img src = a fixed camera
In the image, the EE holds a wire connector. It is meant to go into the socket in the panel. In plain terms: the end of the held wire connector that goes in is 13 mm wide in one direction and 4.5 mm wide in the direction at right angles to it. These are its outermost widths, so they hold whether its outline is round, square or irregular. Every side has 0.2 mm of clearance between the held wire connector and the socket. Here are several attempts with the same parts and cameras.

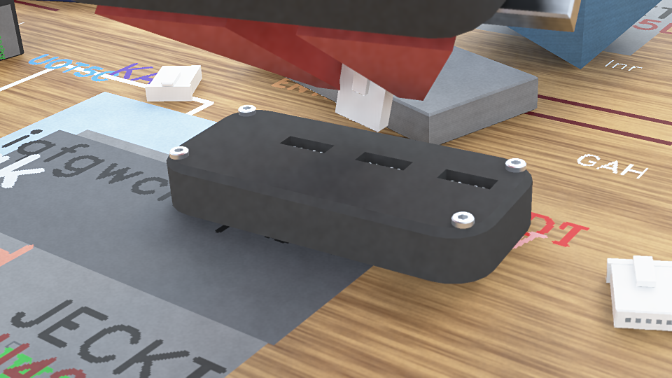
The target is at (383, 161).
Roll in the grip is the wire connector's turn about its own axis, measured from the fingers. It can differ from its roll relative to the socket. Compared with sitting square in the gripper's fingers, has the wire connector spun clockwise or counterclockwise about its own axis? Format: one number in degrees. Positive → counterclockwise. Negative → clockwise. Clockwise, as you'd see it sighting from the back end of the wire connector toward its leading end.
-10.2

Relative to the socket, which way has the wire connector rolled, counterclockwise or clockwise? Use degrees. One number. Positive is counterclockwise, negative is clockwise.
-3.4

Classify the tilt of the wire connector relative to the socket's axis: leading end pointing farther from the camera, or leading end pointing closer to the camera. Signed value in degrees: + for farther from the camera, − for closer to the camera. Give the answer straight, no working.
5.6

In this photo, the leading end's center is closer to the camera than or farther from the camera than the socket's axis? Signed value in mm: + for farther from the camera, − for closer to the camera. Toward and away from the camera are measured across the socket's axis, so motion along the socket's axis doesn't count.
9.3

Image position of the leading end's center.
(361, 119)

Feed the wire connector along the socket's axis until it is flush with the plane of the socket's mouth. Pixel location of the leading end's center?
(362, 145)

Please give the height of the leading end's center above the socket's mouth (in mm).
7.1 mm

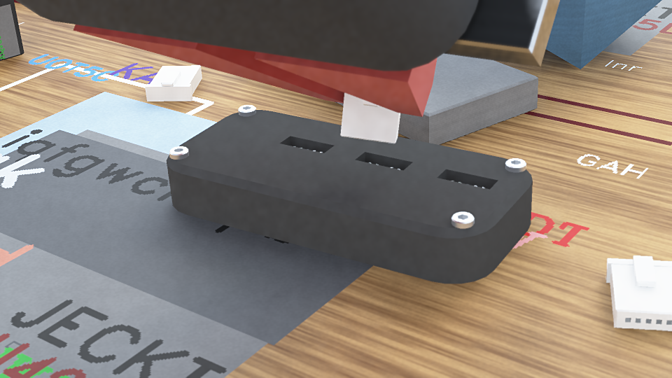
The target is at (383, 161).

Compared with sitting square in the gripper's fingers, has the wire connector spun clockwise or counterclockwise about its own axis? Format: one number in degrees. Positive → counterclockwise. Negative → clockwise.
21.7

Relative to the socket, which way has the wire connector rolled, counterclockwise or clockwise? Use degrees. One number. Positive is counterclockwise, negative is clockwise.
21.3

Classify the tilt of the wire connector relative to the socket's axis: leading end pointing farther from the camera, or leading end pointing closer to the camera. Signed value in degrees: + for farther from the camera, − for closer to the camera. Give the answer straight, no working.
-6.0

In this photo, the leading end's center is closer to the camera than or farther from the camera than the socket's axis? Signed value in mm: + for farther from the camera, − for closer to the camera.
-6.2

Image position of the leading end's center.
(369, 137)

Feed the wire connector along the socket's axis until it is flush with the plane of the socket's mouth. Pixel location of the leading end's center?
(370, 172)

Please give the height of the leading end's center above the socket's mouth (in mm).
9.3 mm

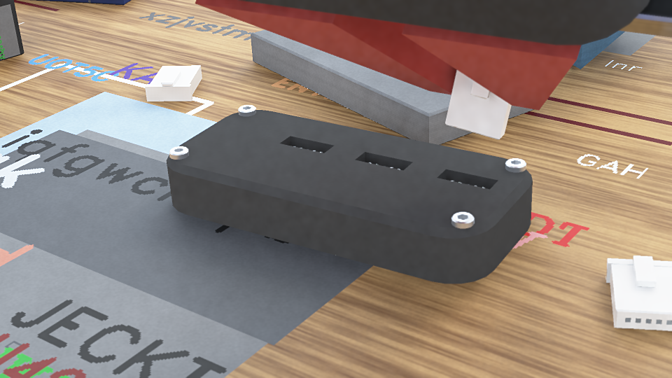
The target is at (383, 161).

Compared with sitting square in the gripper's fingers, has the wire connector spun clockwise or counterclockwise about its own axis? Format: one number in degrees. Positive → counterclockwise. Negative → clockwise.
9.1

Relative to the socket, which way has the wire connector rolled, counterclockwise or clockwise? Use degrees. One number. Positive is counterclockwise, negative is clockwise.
8.4

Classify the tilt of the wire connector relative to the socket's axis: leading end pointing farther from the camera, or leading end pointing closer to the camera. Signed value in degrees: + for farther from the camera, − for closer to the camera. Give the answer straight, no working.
-5.7

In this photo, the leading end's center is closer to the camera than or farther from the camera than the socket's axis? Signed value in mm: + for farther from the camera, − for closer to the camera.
-10.5

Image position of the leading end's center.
(474, 130)

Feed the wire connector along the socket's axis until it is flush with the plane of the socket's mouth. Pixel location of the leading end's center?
(473, 179)

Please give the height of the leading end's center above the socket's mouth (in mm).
12.7 mm

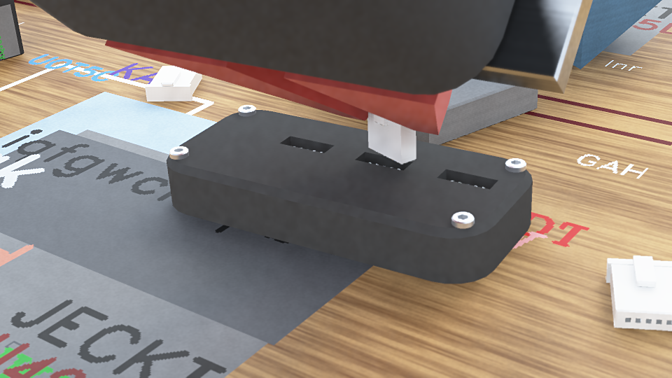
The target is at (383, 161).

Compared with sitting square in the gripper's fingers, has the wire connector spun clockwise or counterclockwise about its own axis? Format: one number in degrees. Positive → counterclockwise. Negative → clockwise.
-23.6

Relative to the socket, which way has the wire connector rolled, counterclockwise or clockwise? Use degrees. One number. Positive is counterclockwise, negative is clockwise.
-23.6

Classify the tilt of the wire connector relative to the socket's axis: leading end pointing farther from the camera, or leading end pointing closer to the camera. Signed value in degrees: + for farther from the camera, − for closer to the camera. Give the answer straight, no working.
-1.9

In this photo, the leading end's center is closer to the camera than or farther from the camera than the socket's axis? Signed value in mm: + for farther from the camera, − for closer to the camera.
-1.3

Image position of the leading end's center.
(392, 154)

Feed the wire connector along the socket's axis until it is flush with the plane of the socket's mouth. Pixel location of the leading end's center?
(392, 163)

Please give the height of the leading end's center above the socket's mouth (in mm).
2.4 mm

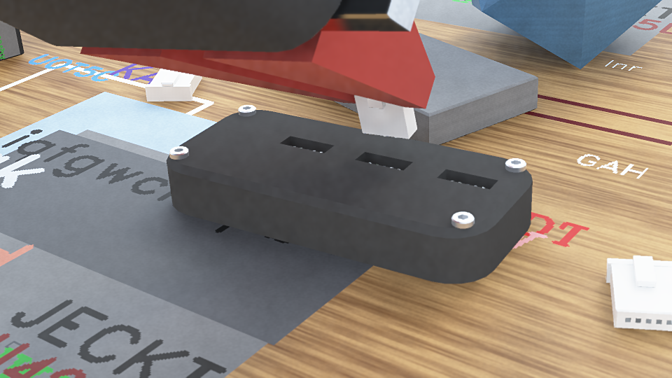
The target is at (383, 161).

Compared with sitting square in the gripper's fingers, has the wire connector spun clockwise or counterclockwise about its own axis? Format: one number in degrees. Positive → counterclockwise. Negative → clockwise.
10.6

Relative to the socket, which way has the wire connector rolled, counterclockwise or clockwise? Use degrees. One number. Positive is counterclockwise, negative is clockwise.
0.0

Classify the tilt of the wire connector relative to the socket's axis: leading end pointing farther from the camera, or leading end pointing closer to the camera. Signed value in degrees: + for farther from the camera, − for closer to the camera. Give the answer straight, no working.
6.3

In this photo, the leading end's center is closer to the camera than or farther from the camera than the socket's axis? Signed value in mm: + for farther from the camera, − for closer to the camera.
3.4

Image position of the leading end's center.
(390, 132)

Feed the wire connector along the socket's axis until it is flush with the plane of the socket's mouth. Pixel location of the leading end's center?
(390, 154)

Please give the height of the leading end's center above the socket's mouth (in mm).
6.2 mm
